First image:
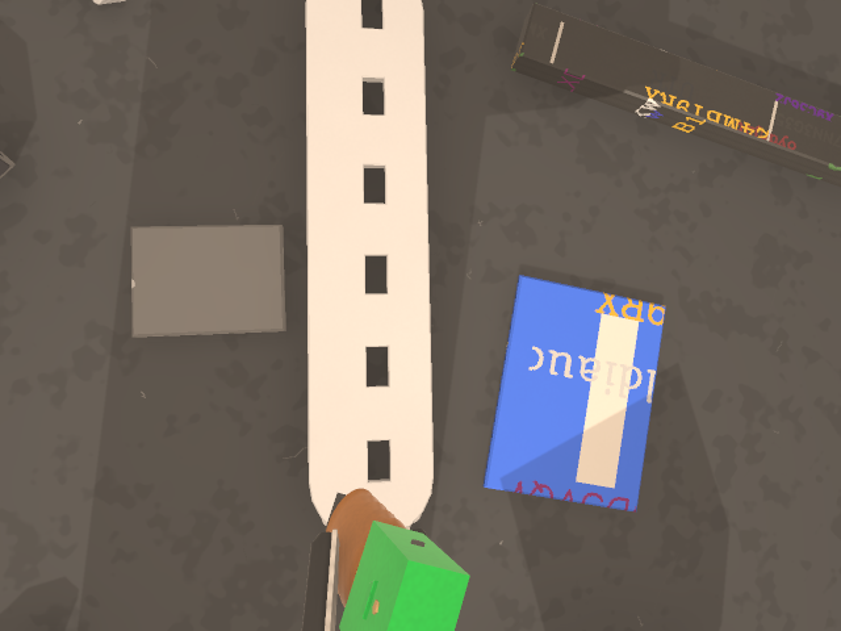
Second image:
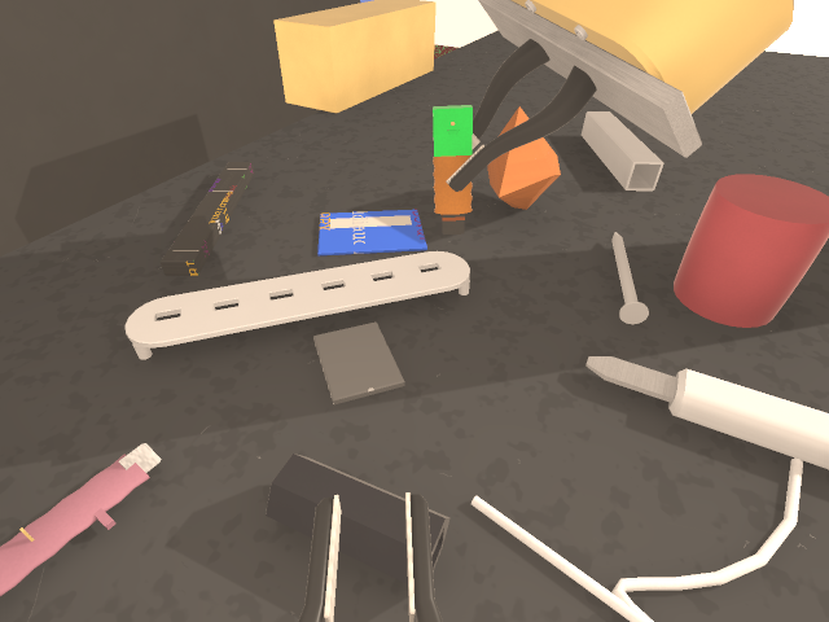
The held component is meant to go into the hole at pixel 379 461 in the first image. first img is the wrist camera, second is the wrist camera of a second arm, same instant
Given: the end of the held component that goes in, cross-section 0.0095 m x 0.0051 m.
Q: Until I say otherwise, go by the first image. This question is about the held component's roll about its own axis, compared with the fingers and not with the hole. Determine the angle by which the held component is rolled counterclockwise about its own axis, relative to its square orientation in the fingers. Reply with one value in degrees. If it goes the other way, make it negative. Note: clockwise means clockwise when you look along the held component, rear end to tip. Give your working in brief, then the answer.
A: Across its tip, its midline runs from (333, 540) to (348, 496)
Square in the fingers, that would run from (341, 541) to (340, 495)
So it's rolled about 20° clockwise
Final answer: -20

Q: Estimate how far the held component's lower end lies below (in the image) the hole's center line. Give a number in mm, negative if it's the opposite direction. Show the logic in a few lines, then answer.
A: Tip at (341, 518), hole at (379, 461)
Gap along the axis ≈ 23.0 mm
Pushed straight in, it lands at (341, 491)
Its miss has a component of 29.1 px down in the image
Scale that way ≈ 4.17 px/mm
Offset = 29.1 / 4.17 = 7.0 mm
Final answer: 7.0

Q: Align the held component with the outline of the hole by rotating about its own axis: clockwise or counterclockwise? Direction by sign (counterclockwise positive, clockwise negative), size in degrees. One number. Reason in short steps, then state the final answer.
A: Across its tip, its midline runs from (333, 540) to (348, 496)
Matched to the hole, that would run from (341, 541) to (340, 495)
So it's rolled about 20° clockwise
Final answer: 20
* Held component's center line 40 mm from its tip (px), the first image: (394, 596)
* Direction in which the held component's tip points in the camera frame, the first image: [-0.32, 0.08, 0.95]
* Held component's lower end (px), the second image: (453, 232)
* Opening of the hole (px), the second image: (429, 267)
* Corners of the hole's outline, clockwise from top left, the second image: (417, 265), (437, 262), (441, 268), (421, 272)
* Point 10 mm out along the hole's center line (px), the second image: (430, 249)
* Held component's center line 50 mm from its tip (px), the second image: (452, 109)
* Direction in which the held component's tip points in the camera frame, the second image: [0.05, 0.87, 0.49]
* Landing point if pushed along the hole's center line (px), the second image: (450, 275)
